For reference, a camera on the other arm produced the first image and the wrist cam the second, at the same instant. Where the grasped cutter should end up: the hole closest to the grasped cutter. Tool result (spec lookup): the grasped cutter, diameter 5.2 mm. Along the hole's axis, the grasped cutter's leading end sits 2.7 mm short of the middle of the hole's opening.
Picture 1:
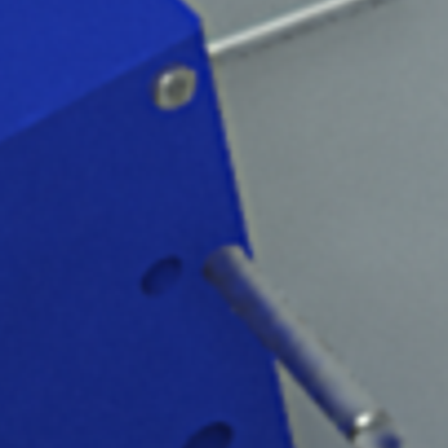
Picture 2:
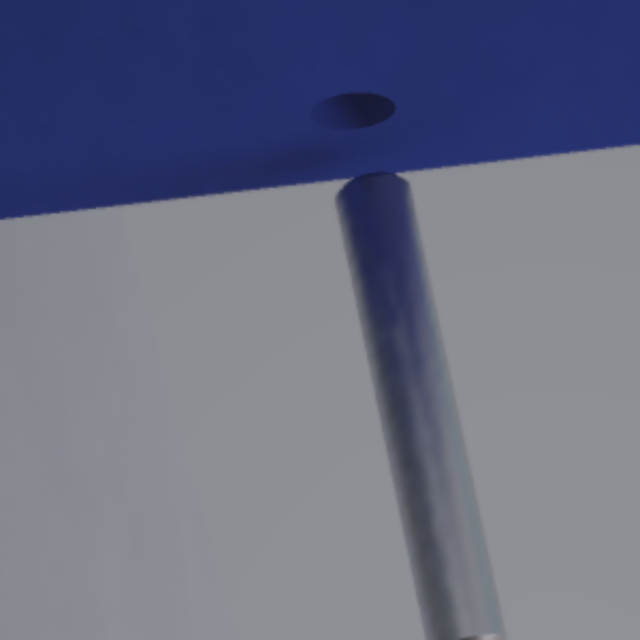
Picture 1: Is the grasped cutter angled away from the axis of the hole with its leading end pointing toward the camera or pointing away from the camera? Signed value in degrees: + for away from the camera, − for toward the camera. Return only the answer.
6.0

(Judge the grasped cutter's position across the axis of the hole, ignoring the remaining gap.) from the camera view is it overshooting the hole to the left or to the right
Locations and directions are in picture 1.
to the right

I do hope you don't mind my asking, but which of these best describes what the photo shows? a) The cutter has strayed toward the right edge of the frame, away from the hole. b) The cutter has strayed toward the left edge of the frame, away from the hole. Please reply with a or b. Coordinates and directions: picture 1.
a

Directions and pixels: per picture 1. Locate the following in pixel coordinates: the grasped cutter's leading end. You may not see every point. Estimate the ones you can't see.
(220, 261)

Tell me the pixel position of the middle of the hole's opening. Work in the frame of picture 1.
(161, 276)

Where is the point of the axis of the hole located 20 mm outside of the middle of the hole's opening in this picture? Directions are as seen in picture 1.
(263, 384)

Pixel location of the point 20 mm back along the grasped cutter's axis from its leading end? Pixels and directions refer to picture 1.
(311, 363)

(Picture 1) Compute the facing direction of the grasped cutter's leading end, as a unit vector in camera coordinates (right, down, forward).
[-0.59, -0.58, 0.56]

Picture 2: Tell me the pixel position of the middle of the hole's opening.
(352, 111)

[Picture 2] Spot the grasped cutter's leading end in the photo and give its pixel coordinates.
(371, 186)

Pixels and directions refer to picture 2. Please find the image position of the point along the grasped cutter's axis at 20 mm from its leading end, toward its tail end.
(430, 468)

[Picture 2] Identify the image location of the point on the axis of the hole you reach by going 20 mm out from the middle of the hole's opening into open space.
(387, 414)

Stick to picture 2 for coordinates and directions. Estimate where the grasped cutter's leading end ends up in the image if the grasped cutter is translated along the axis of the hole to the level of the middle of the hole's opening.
(367, 148)

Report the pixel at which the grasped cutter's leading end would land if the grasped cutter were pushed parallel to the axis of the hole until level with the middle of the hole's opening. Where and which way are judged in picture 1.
(207, 247)

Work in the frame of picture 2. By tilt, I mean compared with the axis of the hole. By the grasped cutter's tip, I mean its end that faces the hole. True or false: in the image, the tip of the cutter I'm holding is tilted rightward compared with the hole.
False

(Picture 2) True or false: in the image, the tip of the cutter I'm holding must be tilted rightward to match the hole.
True
